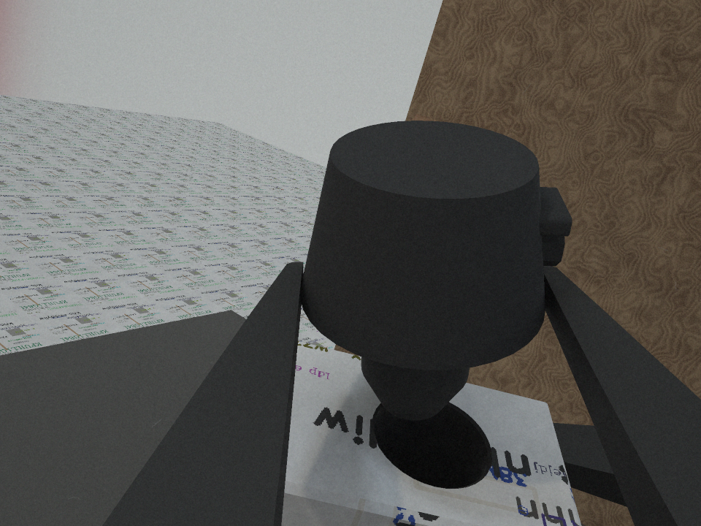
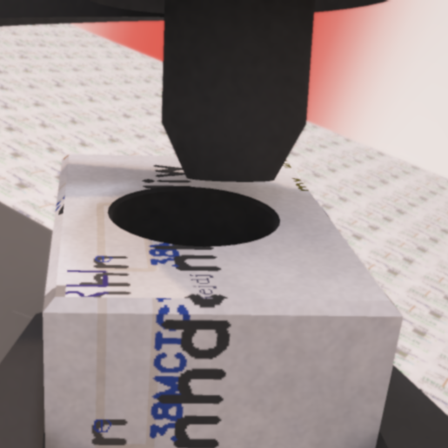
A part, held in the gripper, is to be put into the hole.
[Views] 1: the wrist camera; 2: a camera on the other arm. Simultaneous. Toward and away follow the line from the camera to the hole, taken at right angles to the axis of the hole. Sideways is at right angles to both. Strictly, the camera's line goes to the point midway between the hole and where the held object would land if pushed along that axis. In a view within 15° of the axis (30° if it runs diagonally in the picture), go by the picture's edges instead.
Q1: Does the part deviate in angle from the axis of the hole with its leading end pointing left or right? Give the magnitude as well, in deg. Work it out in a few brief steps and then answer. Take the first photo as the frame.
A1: Leading end at (411, 397)
30 mm back along its center line: (423, 259)
If it were straight, that would be at (466, 266)
The difference has a component of 41.1 px left
At about 6.1 px/mm, that's 41.1 / 6.1 = 6.7 mm
Its tail end leans asin(6.7 / 30) = 13° that way, so its leading end points right
Final answer: 13° right
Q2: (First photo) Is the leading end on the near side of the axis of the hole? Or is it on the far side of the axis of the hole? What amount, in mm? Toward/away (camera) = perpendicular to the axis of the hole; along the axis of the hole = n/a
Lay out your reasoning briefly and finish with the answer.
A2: The first photo: leading end at (411, 397), hole at (432, 437)
The second photo: leading end at (230, 178), hole at (193, 213)
Let g be the gap along the axis, d the offset away from the first photo's camera, and s the offset to the right in the first photo
s ≈ -6.3 mm
In the first photo it looks 4.8 mm out along the axis: 0.75 g + 0.66 d + 0.02 s = 4.8
In the second photo it looks 4.7 mm across the axis (right is positive): 0.98 d - 0.17 s = 4.7
Solving: g = 3.3 mm, d = 3.7 mm
Final answer: 3.7 mm to the far side
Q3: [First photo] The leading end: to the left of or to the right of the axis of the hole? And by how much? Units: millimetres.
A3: 6.3 mm left
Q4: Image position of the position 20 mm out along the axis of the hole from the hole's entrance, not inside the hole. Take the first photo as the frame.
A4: (469, 354)
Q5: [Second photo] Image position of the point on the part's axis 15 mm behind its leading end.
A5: (235, 65)
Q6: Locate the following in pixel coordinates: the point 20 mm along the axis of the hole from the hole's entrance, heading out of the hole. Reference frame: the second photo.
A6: (204, 60)
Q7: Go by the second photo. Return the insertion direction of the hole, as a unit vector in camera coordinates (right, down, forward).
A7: [-0.02, 0.89, 0.46]
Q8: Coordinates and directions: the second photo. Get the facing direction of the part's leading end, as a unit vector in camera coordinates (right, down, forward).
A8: [-0.01, 0.97, 0.24]
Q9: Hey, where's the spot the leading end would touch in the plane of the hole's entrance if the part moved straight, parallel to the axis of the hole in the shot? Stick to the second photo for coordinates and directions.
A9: (227, 202)
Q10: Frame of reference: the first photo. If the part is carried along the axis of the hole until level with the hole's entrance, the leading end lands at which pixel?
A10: (406, 410)
